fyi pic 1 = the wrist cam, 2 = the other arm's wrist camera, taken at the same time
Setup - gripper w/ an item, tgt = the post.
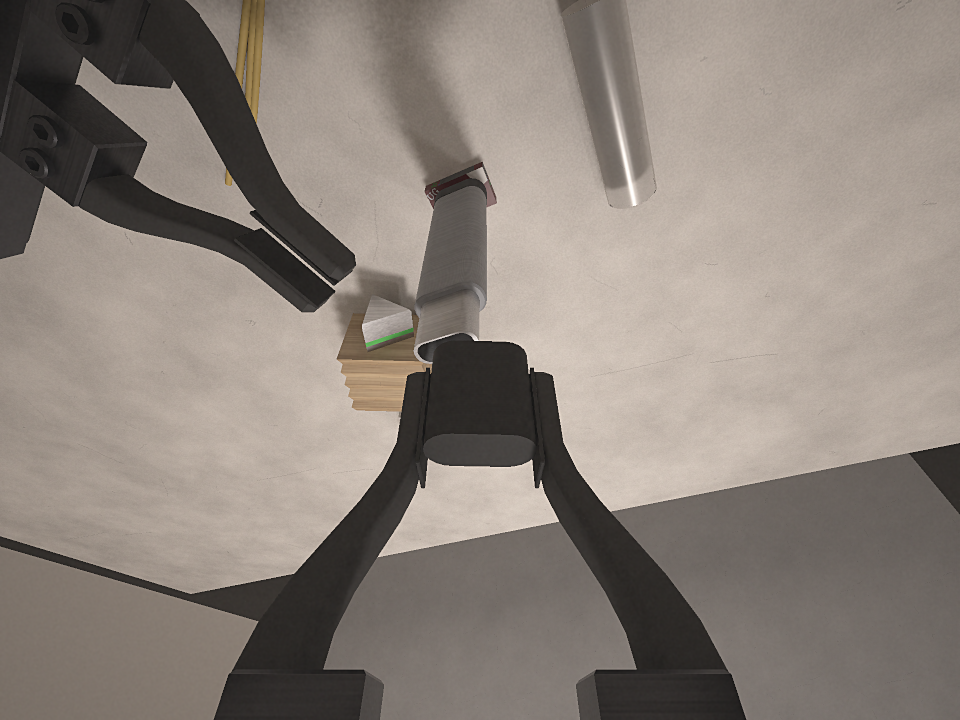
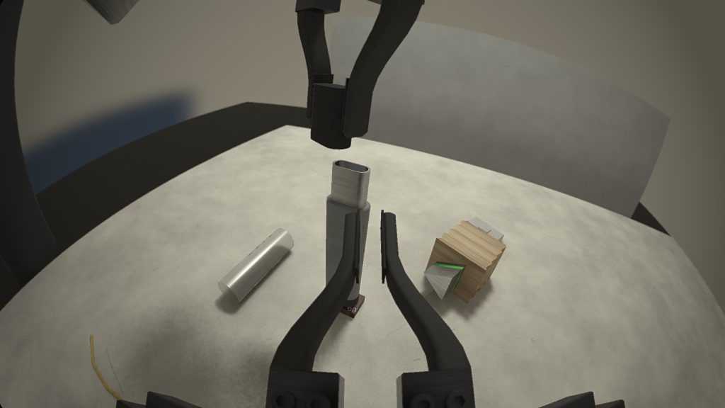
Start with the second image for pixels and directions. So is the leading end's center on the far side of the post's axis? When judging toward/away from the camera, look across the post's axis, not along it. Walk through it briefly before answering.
The second image: leading end at [329, 141], post at [351, 166]
The first image: leading end at [480, 358], post at [446, 348]
Let g be the gap along the axis, d the offset away from the second image's camera, and s the offset to the right in the second image
s ≈ -9.8 mm
In the second image it looks 9.5 mm out along the axis: 0.92 g + 0.4 d + 0.02 s = 9.5
In the first image it looks 7.9 mm across the axis (right is positive): 0.85 d - 0.53 s = 7.9
Solving: g = 9.2 mm, d = 3.2 mm
Answer: Yes
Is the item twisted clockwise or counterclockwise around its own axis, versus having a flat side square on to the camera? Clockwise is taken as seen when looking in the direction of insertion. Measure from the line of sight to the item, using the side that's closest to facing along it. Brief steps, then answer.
Across its leading end, its midline runs from [318, 143] to [340, 140]
Square to the camera, that would run from [316, 141] to [343, 142]
So it's rolled about 35° counterclockwise
Answer: Counterclockwise
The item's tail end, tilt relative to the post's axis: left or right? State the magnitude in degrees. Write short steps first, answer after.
Leading end at [329, 141]
20 mm back along its center line: [333, 95]
If it were straight, that would be at [332, 95]
The difference has a component of 1.0 px right
At about 2.49 px/mm, that's 1.0 / 2.49 = 0.4 mm
Its tail end leans asin(0.4 / 20) = 1° that way, so its leading end points left
Answer: 1° right
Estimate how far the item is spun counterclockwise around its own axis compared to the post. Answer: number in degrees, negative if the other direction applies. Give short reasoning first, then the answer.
Across its leading end, its midline runs from [318, 143] to [340, 140]
Matched to the post, that would run from [322, 145] to [336, 139]
So it's rolled about 25° clockwise
Answer: -25
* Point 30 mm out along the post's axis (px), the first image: [435, 449]
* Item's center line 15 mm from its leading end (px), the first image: [480, 412]
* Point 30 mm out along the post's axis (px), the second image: [357, 96]
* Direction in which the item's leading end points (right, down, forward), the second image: [-0.13, 0.86, 0.50]
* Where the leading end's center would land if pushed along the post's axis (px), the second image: [328, 161]
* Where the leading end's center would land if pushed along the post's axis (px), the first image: [480, 331]
